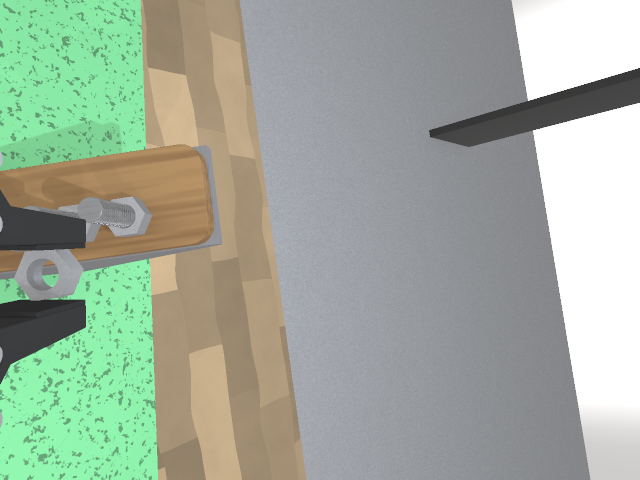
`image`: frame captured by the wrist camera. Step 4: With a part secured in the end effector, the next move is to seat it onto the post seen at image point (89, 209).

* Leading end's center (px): (57, 272)
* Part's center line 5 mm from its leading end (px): (48, 273)
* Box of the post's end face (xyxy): [76, 196, 102, 222]
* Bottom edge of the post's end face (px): (88, 222)
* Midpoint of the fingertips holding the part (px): (53, 273)
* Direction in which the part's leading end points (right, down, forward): [0.00, 0.00, 1.00]
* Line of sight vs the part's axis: 29°
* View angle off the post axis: 29°
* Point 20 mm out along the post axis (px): (57, 203)
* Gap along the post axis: 16 mm
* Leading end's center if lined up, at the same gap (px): (63, 204)
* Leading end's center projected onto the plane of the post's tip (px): (83, 271)

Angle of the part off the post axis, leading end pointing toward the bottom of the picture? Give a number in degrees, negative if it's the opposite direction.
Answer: -2

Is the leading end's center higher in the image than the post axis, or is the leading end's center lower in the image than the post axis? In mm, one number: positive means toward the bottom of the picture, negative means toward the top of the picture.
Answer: +23

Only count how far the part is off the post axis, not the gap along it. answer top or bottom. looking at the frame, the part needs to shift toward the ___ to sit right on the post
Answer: top
